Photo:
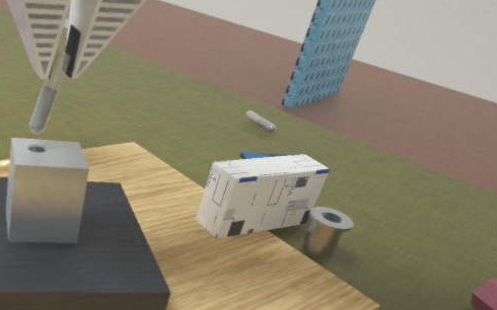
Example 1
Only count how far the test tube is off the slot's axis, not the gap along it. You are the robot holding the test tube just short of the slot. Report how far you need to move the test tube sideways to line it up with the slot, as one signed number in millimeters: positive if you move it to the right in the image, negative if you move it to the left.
+2.0 mm
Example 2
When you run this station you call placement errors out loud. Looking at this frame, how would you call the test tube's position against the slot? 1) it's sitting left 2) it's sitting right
1
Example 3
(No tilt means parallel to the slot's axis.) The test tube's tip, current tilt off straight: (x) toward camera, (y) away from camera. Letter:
x
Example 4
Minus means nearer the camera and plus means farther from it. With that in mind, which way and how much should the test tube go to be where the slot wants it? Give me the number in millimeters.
-4.2 mm
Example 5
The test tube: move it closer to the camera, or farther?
Closer
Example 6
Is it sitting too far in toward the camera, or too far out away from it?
Too far out away from it
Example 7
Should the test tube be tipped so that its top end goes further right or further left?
left
